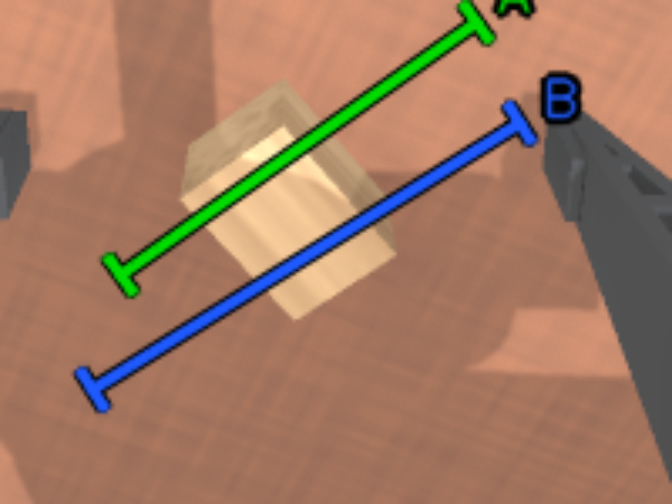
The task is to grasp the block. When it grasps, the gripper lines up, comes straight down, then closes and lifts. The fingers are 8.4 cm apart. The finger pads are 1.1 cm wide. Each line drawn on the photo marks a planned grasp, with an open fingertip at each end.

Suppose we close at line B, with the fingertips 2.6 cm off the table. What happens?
The fingers miss it, and close on air.
